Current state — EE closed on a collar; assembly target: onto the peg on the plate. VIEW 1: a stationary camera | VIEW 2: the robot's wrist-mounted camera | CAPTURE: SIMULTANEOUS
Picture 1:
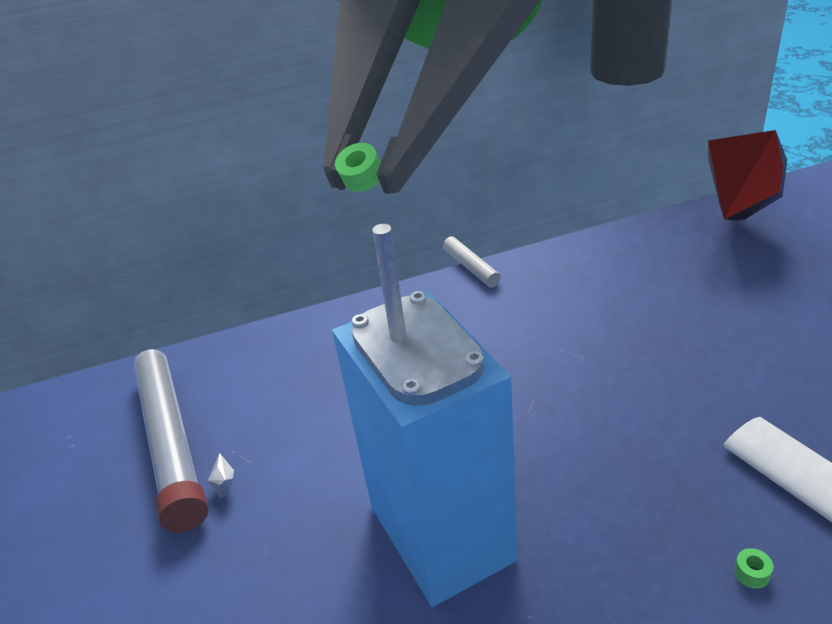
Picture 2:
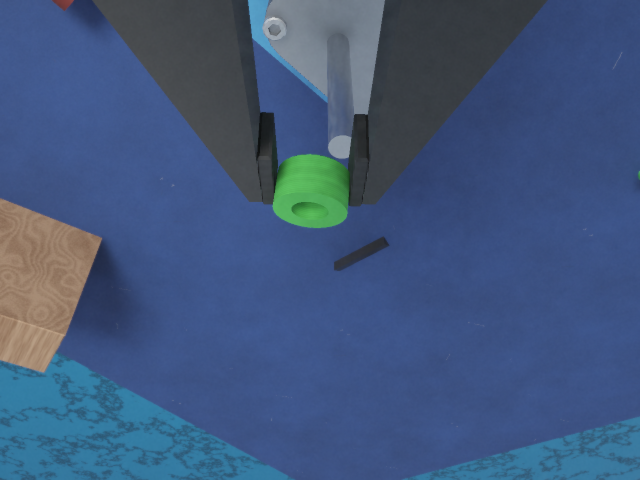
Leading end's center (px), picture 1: [364, 176]
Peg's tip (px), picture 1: [381, 228]
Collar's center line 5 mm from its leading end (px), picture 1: [358, 165]
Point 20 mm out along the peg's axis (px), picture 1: [373, 176]
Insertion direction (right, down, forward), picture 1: [0.10, 0.78, 0.62]
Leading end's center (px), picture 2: [314, 173]
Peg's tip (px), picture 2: [342, 147]
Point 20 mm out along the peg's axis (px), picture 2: [345, 208]
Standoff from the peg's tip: 16 mm
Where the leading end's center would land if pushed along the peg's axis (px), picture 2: [315, 125]
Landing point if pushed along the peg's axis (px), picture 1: [371, 218]

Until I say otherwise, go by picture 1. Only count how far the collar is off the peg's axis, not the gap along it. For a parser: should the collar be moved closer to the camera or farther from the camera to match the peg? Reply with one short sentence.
It should be moved closer to the camera.

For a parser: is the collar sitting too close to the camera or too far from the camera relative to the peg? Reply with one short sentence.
It is too far from the camera.

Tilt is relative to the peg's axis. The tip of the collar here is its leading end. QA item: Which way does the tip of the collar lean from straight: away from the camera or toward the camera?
The tip leans 15.7° away from the camera.

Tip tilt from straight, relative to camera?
15.7° away from the camera.

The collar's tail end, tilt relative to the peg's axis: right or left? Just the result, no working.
Left

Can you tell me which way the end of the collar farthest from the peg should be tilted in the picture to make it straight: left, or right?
Right

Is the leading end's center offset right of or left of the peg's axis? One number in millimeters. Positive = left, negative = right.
3

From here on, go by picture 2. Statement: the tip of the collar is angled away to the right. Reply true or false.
true

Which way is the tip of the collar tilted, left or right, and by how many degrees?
Right, 6.0 degrees
